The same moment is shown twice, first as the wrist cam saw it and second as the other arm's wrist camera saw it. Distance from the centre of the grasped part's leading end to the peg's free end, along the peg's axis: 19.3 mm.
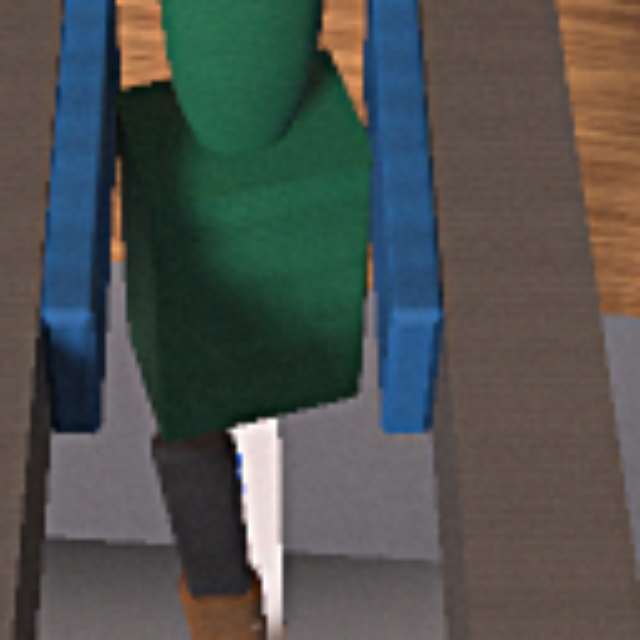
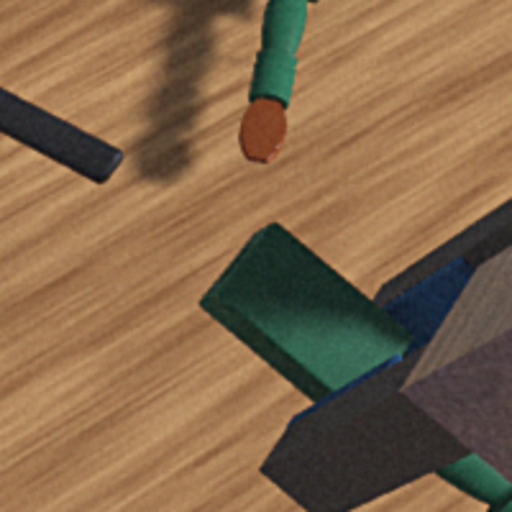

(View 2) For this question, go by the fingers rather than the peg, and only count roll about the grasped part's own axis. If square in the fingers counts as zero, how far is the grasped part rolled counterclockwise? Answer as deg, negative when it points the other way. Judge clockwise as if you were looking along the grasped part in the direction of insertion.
16.4
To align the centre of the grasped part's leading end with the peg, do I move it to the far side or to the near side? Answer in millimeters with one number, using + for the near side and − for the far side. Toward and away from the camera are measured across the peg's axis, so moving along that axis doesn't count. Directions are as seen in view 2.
-2.4
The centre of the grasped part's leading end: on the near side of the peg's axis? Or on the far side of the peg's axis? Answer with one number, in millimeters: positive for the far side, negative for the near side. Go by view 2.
-2.4
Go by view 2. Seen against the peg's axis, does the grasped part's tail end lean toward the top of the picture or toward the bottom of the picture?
down
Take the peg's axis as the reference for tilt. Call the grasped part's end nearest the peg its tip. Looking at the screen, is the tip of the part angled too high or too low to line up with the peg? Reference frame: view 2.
Too high
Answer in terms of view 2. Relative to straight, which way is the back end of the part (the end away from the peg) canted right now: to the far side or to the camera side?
Far side
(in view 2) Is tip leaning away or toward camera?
toward
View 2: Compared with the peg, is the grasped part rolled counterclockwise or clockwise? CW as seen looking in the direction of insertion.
counterclockwise
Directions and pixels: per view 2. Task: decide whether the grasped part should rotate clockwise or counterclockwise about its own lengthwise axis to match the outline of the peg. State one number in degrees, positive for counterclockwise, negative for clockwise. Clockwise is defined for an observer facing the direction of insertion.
-15.7
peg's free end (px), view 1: (192, 442)
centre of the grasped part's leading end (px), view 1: (242, 363)
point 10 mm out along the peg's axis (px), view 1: (185, 402)
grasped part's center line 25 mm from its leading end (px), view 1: (243, 79)
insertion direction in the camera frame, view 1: [0.03, 0.42, 0.91]
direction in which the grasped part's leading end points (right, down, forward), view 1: [0.00, 0.70, 0.72]
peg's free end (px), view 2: (114, 169)
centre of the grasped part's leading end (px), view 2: (235, 262)
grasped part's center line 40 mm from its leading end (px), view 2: (495, 480)
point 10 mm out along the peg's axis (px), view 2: (183, 206)
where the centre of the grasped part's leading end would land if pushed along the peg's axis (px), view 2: (98, 189)
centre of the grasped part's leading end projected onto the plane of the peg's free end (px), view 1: (250, 444)
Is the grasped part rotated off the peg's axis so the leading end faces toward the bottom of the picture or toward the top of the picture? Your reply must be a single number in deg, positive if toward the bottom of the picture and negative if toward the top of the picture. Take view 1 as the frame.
19.4
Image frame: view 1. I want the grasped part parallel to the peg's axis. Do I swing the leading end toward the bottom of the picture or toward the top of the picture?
up
